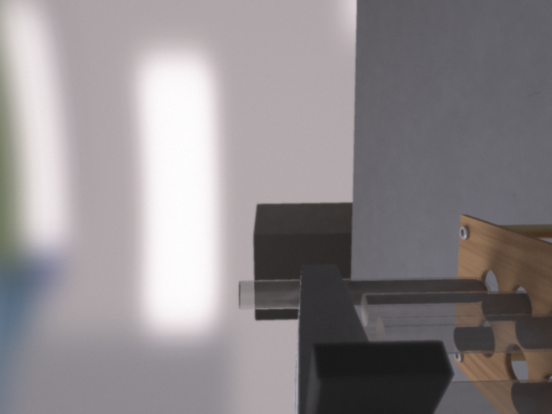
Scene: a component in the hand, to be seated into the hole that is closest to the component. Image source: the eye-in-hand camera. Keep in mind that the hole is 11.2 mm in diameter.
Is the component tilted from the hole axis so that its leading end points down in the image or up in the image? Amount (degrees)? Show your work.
Leading end at [488, 290]
50 mm back along its center line: [328, 293]
If it were straight, that would be at [328, 293]
The difference has a component of 0.1 px up in the image
At about 3.31 px/mm, that's 0.1 / 3.31 = 0.0 mm
Its back end leans asin(0.0 / 50) = 0° that way
Final answer: 0°

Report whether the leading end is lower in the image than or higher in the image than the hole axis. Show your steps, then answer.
Leading end at [488, 290], hole at [488, 287]
Gap along the axis ≈ 0.2 mm
Pushed straight in, it lands at [489, 290]
Its miss has a component of 3.0 px down in the image
Scale that way ≈ 3.28 px/mm
Offset = 3.0 / 3.28 = 0.9 mm
Final answer: lower

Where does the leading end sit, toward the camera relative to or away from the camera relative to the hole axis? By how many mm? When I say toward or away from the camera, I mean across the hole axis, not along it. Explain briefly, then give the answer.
Leading end at [488, 290], hole at [488, 287]
Gap along the axis ≈ 0.2 mm
Pushed straight in, it lands at [489, 290]
Its miss has a component of 0.9 px toward the camera
Scale that way ≈ 1.6 px/mm
Offset = 0.9 / 1.6 = 0.6 mm
Final answer: toward, 0.6 mm
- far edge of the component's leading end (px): [485, 290]
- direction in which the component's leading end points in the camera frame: [1.00, -0.01, 0.02]
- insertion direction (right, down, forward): [1.00, -0.01, 0.02]
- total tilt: 0°
